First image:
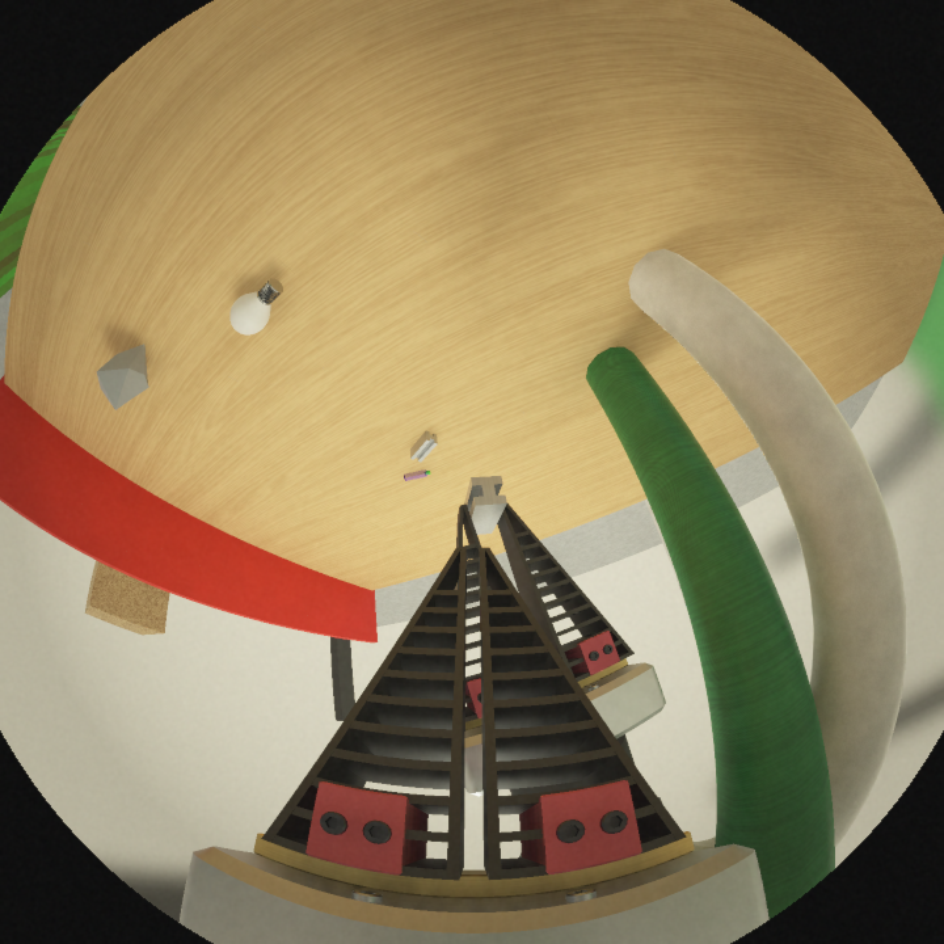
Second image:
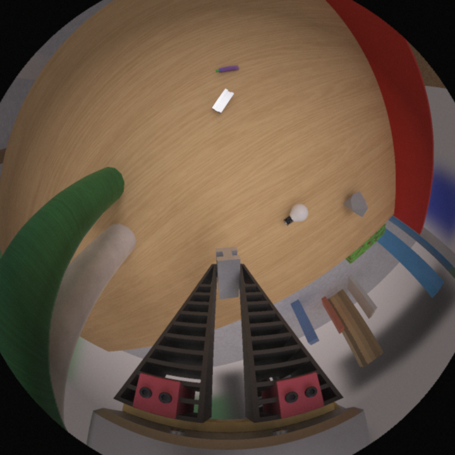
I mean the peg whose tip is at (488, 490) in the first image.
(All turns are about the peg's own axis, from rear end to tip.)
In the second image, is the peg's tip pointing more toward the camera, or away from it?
Away
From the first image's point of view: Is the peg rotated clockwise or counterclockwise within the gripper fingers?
Clockwise
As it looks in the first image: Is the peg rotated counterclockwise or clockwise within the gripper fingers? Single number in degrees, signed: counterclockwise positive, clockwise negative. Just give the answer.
-8
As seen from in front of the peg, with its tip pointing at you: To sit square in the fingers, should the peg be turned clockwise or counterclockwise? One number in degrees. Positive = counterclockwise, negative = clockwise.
8
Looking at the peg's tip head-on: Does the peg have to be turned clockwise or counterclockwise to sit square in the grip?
Counterclockwise
